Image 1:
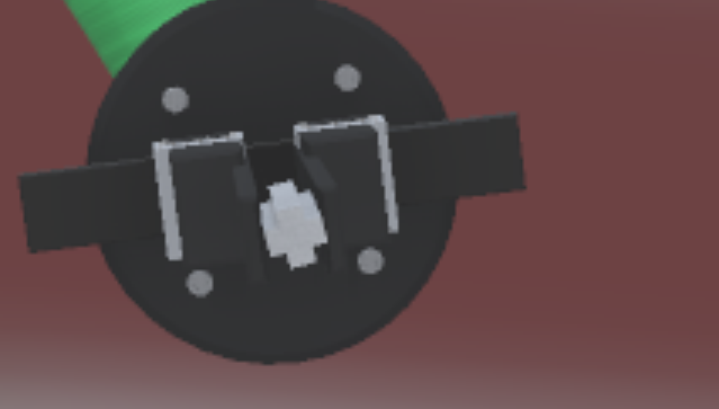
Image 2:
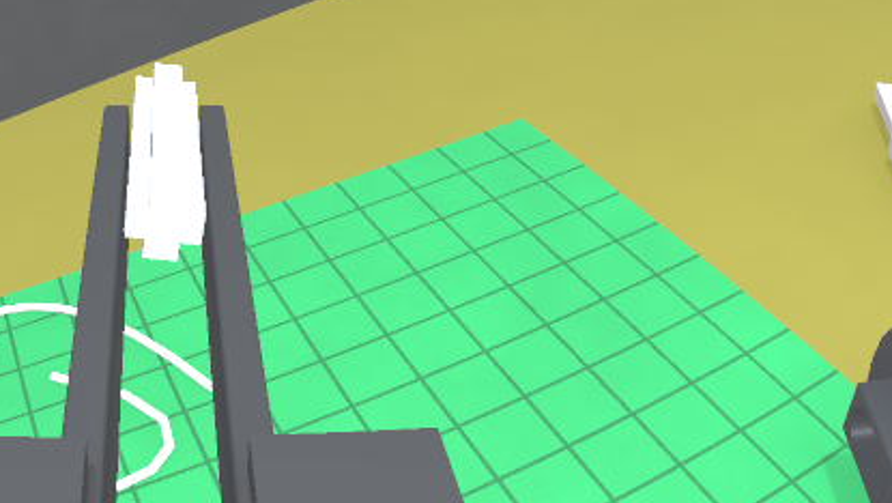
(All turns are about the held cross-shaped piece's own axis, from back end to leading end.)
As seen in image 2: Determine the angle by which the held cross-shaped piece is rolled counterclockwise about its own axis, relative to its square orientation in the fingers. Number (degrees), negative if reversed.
-8
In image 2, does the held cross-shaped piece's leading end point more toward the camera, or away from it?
Away
